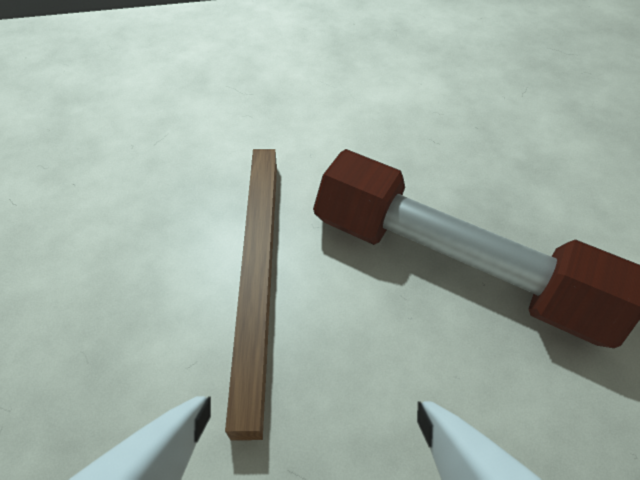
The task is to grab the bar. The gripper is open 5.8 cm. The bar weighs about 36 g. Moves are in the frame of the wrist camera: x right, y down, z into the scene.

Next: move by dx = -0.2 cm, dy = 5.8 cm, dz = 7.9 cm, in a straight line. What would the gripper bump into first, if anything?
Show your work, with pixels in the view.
Path of the gripper's tip: (314, 408) to (312, 472)
Height above the table: 11.9 cm to 2.1 cm
Nothing is in the way.
Answer: Nothing

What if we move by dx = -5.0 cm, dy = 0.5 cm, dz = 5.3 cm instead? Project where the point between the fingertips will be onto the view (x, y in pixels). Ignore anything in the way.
(189, 371)

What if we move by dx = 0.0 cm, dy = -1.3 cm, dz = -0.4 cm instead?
(314, 366)

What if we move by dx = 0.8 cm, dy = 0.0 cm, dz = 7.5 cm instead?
(334, 347)

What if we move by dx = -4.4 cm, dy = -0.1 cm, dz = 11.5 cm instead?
(233, 328)
